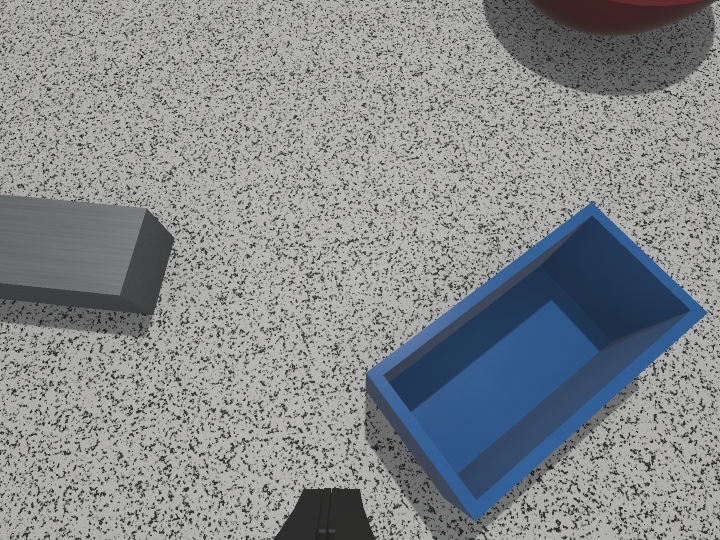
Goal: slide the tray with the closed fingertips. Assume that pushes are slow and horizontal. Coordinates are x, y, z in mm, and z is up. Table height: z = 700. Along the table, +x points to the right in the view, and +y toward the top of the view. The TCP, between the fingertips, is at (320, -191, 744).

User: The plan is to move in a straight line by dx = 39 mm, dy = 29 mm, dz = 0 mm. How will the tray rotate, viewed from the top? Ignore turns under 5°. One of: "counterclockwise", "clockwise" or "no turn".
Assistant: no turn
